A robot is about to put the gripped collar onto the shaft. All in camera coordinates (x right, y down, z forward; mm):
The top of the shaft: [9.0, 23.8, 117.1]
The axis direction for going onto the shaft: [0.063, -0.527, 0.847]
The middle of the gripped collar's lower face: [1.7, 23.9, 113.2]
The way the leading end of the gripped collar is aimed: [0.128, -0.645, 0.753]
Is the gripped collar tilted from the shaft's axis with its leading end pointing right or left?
Right

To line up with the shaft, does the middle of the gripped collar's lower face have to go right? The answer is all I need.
Yes

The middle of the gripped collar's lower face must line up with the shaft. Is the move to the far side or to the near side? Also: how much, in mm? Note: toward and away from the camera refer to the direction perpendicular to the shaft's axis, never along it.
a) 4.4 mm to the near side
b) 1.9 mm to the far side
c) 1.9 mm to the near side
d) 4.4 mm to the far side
b

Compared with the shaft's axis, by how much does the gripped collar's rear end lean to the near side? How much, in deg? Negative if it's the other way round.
-8.6
